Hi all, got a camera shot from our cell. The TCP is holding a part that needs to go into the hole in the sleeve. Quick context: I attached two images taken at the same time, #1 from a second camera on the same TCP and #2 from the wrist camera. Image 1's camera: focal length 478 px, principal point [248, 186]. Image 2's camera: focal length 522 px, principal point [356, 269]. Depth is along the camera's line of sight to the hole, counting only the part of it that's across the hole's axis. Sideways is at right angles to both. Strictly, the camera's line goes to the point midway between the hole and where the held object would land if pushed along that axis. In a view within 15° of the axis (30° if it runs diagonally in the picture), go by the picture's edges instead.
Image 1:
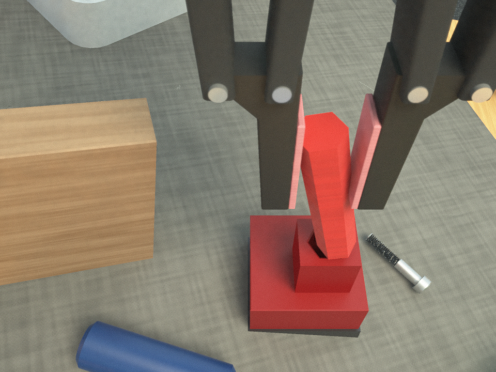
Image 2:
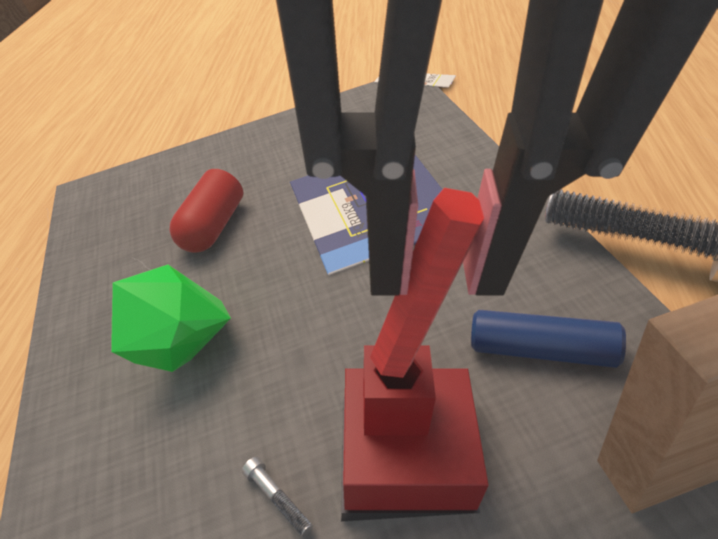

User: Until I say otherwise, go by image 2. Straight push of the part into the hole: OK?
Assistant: No. Tilt the part's tail end 12° left and 3° towards the camera, pivoting on its tip. Move the part 3 mm right and 2 mm towards the camera. Then push it straight in.
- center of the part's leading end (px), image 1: [336, 243]
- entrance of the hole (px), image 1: [328, 241]
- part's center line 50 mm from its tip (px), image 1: [326, 172]
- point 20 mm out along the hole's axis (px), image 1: [335, 215]
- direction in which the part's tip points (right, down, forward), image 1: [0.21, 0.54, 0.81]
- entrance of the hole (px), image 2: [398, 370]
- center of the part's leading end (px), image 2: [391, 360]
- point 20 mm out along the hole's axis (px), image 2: [402, 336]
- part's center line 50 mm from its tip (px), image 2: [436, 260]
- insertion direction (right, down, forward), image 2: [0.00, 0.69, 0.72]
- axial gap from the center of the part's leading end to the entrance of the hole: 3 mm
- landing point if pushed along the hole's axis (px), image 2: [390, 364]
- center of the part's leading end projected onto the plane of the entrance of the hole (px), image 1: [335, 246]

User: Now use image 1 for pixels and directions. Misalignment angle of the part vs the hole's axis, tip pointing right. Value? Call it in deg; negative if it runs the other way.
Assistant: 11

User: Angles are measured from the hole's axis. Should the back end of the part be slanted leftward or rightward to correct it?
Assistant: It should be slanted rightward.

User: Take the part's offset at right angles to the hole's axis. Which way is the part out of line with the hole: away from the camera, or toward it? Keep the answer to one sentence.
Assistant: It is out of line toward the camera.
